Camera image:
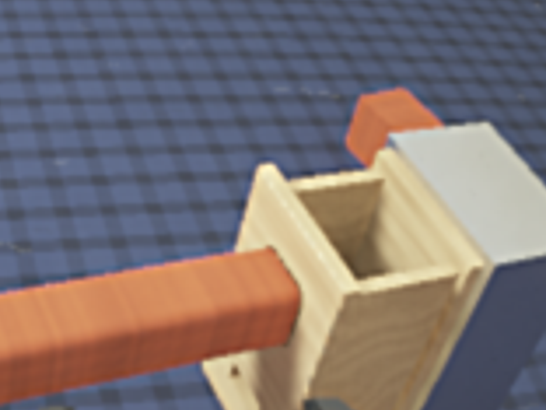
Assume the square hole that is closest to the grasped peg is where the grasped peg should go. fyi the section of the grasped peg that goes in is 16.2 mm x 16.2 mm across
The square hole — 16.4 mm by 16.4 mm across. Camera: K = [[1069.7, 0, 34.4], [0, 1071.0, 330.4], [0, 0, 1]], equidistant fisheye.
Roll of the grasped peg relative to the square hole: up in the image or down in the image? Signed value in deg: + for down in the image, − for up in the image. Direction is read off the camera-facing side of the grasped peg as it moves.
0
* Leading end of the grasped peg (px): (276, 295)
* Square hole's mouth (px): (277, 295)
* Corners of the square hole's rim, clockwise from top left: (268, 239), (305, 296), (285, 351), (251, 295)
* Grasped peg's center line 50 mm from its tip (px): (45, 340)
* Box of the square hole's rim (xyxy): [251, 239, 305, 351]
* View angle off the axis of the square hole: 62°
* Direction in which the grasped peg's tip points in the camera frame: [0.95, -0.18, 0.26]
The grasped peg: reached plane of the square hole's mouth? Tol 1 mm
Yes
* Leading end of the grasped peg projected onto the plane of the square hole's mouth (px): (277, 295)
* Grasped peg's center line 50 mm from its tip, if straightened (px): (45, 340)
